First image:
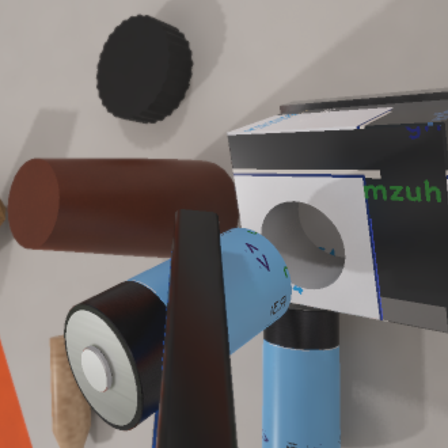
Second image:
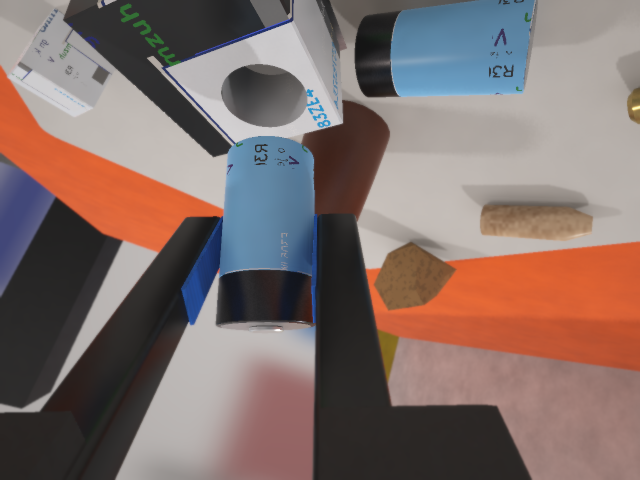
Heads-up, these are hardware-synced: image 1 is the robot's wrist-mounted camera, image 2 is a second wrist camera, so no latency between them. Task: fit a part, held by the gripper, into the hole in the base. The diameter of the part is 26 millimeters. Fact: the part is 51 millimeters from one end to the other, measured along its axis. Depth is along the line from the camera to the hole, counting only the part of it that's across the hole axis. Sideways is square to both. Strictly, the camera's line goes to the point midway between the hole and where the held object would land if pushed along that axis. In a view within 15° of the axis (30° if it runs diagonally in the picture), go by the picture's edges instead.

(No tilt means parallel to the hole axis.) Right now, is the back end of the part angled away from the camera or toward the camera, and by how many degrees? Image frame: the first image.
Away from the camera, 3 degrees

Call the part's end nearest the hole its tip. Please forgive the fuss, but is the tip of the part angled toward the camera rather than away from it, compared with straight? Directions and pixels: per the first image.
Yes

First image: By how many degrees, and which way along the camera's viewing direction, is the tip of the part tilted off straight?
3° toward the camera

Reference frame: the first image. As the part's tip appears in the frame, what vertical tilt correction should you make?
Tip tilted up

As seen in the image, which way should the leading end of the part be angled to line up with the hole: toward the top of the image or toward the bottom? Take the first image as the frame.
top

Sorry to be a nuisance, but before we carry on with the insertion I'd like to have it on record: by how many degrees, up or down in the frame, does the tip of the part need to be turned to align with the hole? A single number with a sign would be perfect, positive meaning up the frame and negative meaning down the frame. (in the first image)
+4°

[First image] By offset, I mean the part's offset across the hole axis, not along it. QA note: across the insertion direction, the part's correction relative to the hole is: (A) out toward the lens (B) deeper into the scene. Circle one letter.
A

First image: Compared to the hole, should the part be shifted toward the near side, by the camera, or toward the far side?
Toward the near side, 4.0 mm.
